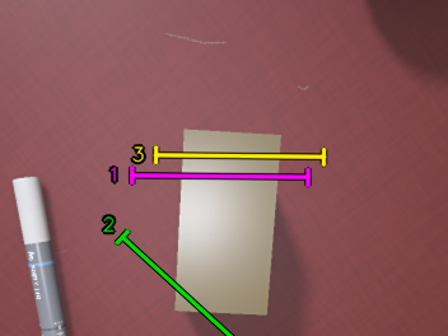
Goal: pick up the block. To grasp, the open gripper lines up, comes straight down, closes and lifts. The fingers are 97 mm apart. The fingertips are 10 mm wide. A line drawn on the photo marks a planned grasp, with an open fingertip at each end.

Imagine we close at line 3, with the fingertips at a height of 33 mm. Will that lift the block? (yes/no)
yes
